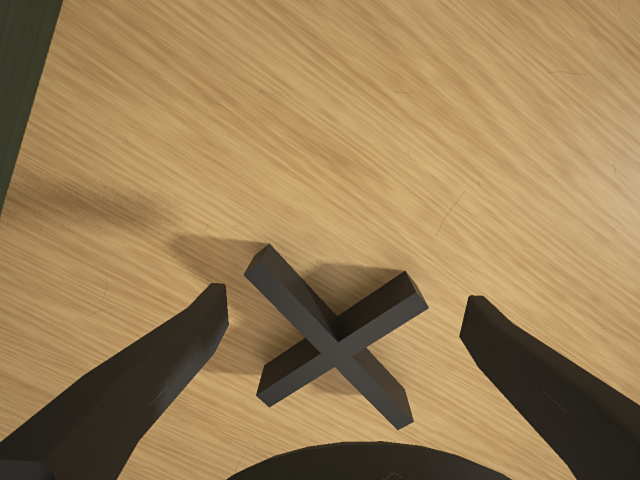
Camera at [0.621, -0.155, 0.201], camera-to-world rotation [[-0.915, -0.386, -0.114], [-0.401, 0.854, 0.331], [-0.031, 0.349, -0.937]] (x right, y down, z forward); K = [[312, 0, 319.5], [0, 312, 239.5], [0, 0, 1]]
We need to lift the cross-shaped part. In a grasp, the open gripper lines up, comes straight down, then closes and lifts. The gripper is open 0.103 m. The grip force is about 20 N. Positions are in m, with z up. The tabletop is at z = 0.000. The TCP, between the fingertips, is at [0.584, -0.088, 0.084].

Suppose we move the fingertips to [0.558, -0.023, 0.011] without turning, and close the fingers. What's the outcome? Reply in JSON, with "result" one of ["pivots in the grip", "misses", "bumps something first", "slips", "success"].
{"result": "success"}

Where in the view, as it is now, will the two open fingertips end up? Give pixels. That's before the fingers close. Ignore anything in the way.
[264, 333] and [404, 340]
